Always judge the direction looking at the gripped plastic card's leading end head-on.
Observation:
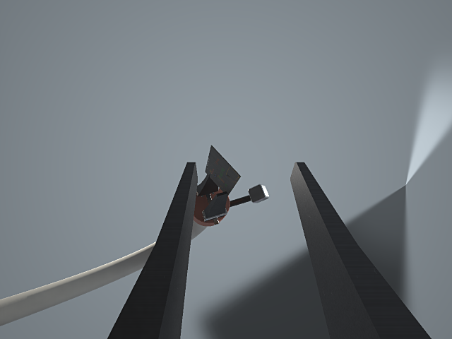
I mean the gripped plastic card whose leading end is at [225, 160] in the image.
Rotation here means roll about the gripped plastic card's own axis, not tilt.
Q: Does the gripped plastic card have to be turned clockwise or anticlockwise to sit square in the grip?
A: Clockwise
